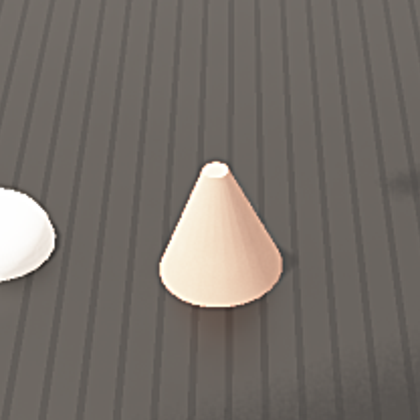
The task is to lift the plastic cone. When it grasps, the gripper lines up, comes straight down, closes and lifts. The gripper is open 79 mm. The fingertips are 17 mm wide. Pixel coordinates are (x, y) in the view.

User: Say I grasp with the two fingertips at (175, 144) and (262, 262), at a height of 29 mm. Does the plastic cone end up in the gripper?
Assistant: Yes.
